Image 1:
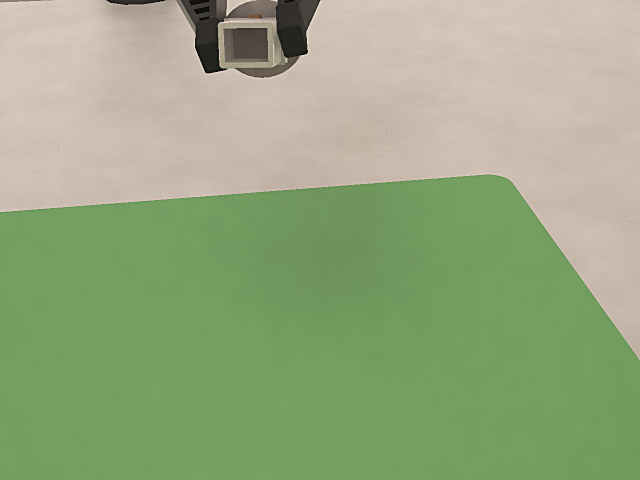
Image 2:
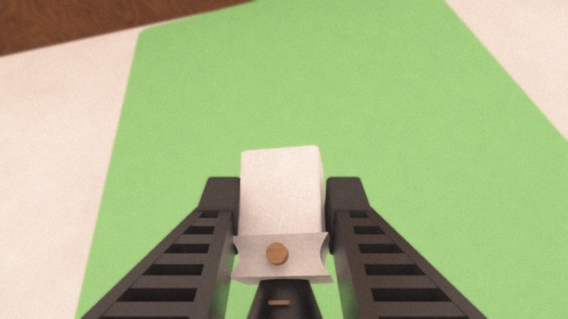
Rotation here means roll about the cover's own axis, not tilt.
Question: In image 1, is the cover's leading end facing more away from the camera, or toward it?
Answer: Toward
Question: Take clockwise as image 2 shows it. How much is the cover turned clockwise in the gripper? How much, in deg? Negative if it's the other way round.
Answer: -10
